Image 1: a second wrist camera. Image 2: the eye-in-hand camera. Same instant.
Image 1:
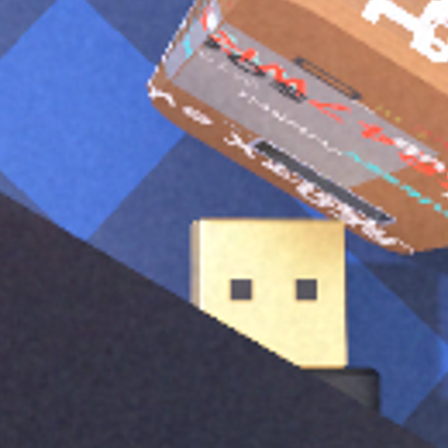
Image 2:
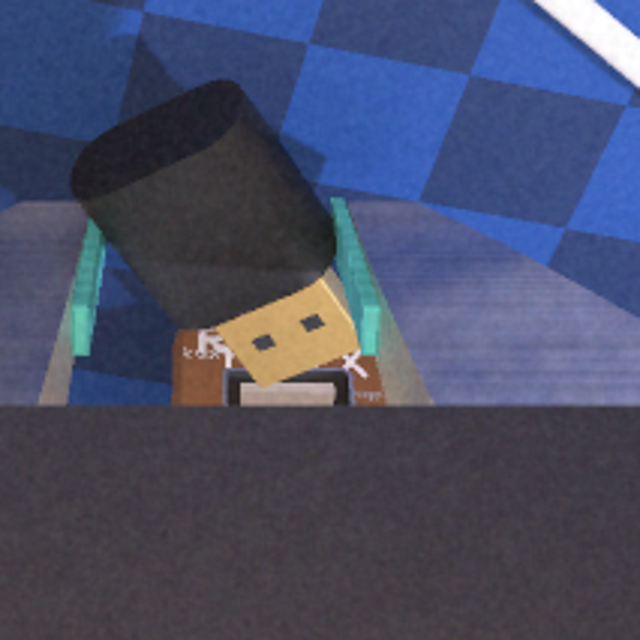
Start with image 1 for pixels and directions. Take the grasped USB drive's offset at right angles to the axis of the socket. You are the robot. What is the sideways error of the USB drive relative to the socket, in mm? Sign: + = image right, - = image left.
-2 mm
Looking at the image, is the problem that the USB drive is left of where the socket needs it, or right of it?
It's left of it.
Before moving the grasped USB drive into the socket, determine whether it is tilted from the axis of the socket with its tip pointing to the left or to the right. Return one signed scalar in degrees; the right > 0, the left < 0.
-30
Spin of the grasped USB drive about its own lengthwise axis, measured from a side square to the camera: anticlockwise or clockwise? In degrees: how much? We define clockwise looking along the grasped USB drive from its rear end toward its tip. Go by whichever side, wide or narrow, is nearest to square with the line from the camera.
11° clockwise
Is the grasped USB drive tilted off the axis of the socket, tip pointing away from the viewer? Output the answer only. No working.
No
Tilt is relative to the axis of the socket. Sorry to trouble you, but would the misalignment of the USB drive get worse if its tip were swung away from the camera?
No
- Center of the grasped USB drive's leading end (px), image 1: (267, 220)
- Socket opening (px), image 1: (321, 182)
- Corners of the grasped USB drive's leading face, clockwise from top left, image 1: (190, 222), (199, 218), (346, 219), (333, 223)
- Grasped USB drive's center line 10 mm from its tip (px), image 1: (268, 343)
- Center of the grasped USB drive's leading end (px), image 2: (313, 352)
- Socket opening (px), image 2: (288, 388)
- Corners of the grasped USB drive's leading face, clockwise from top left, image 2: (259, 358), (365, 315), (370, 347), (261, 390)
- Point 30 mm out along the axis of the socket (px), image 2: (301, 152)
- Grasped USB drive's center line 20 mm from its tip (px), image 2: (213, 219)
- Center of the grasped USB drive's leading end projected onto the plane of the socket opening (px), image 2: (310, 388)
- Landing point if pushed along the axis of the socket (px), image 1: (297, 168)
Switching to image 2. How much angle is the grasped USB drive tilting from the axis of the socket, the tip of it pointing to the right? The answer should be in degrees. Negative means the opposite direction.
30
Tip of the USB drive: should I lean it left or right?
Left.
